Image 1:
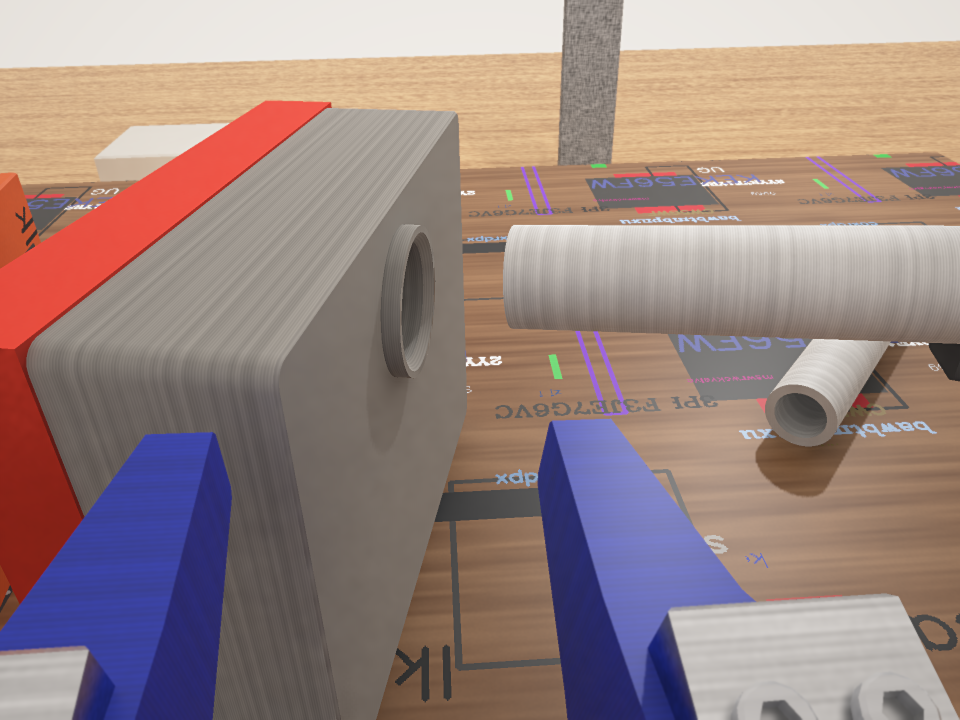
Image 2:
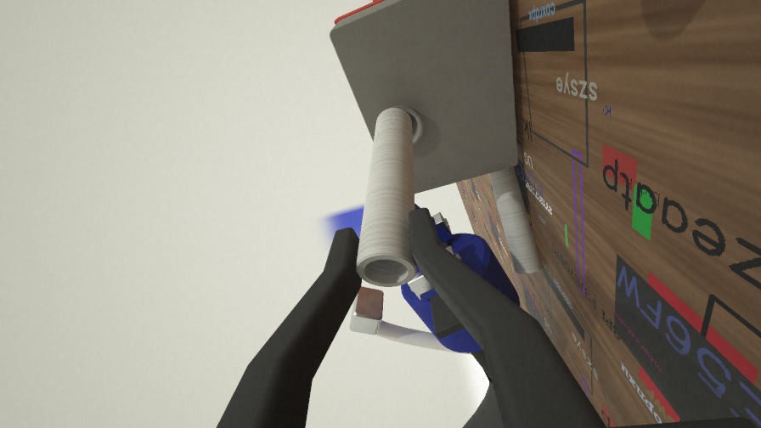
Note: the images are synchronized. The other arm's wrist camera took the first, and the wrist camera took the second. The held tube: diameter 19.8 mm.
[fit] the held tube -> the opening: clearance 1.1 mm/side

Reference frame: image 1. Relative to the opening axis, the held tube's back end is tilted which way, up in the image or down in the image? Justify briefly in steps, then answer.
Tip at (513, 277)
50 mm back along its center line: (791, 282)
If it were straight, that would be at (785, 292)
The difference has a component of 10.0 px up in the image
At about 5.6 px/mm, that's 10.0 / 5.6 = 1.8 mm
Its back end leans asin(1.8 / 50) = 2° that way, so its tip points down in the image
So: Up
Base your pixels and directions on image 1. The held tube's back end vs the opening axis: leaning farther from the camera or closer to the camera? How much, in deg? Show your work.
If it were straight, the held tube would be seen about 84° from end-on
It's seen about 79° from end-on
Its back end leans 84 - 79 = 5° closer to the camera, so its tip points farther from the camera
So: 5° closer
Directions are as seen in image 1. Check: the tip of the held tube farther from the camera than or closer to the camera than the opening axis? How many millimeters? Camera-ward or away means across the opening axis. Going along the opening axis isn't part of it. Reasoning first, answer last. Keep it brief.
Image 1: tip at (513, 277), opening at (419, 302)
Image 2: tip at (394, 124), opening at (400, 129)
Let g be the gap along the axis, d the offset away from image 1's camera, and s the offset downward in image 1
s ≈ -5.7 mm
In image 1 it looks 17.8 mm out along the axis: 0.97 g + 0.22 d = 17.8
In image 2 it looks -2.8 mm out along the axis: 0.42 g - 0.88 d + 0.23 s = -2.8
Solving: g = 16.2 mm, d = 9.4 mm
So: 9.4 mm farther
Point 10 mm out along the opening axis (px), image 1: (472, 305)
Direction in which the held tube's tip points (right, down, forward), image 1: [-0.97, -0.04, 0.24]
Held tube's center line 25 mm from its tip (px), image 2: (392, 150)
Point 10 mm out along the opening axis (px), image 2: (400, 136)
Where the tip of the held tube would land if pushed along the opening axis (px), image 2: (393, 113)
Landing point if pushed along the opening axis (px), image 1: (431, 272)
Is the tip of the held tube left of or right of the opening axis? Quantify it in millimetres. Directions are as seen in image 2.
3.4 mm left
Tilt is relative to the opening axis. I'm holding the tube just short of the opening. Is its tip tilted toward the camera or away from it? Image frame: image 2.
Toward the camera.
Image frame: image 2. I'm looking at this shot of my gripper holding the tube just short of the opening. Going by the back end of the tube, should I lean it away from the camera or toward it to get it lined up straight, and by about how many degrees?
Toward the camera, 5°
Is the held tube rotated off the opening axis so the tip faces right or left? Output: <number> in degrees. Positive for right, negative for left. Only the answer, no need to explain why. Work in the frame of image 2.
3
